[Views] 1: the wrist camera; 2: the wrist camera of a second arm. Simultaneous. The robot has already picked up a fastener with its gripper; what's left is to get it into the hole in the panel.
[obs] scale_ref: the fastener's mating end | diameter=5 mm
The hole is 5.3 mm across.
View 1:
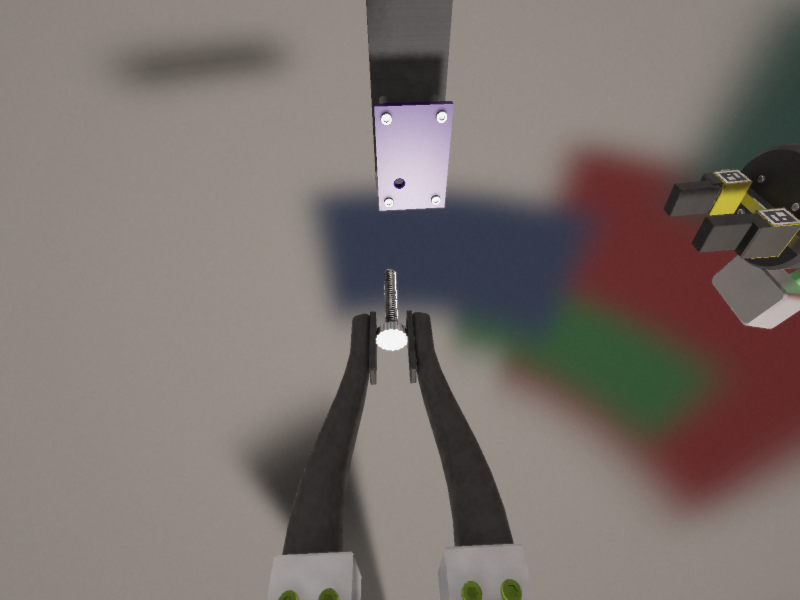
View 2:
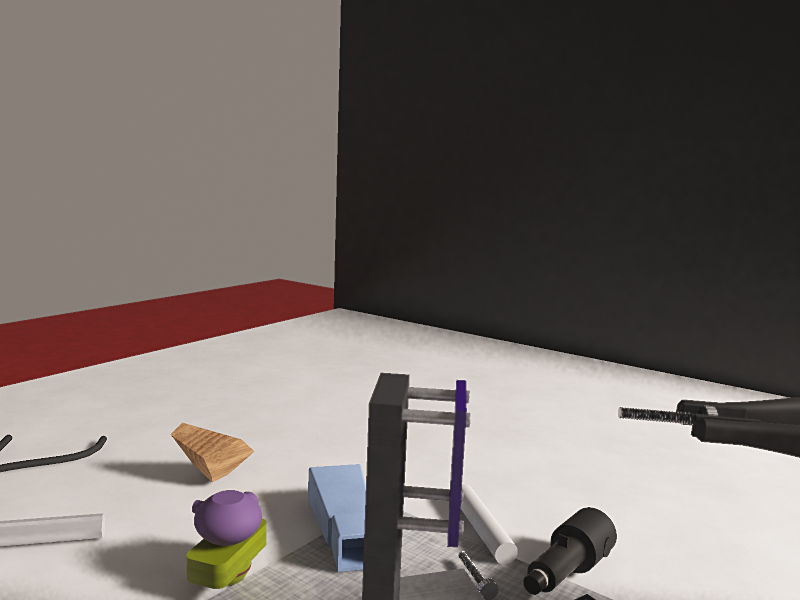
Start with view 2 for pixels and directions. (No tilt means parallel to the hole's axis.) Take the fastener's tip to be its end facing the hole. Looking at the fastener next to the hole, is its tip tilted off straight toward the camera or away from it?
Its tip is tilted off toward the camera.
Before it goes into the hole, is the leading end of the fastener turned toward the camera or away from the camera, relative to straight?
toward
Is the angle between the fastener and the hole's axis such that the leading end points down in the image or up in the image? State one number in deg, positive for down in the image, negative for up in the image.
-1
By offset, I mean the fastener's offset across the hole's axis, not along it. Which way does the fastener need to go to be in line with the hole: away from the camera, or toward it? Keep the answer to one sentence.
It needs to go toward the camera.
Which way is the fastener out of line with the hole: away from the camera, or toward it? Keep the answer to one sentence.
It is out of line away from the camera.
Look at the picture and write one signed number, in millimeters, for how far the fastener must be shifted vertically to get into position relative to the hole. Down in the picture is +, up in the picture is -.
+10 mm
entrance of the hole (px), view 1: [399, 183]
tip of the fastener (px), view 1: [389, 272]
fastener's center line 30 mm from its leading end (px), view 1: [391, 322]
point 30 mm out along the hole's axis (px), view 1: [404, 213]
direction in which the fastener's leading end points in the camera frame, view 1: [-0.04, -0.69, 0.72]
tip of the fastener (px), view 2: [619, 412]
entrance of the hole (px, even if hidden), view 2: [464, 426]
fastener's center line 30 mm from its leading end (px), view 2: [691, 418]
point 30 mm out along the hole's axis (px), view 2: [536, 431]
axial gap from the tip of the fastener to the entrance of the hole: 65 mm
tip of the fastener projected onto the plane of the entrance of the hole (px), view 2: [465, 401]
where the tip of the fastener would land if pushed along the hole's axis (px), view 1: [382, 196]
